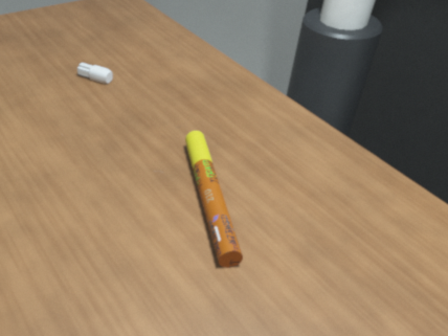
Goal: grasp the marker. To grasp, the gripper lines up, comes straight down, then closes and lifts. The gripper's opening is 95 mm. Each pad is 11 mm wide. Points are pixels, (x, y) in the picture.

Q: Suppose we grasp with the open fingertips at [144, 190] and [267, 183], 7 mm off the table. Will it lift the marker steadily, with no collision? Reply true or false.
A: true
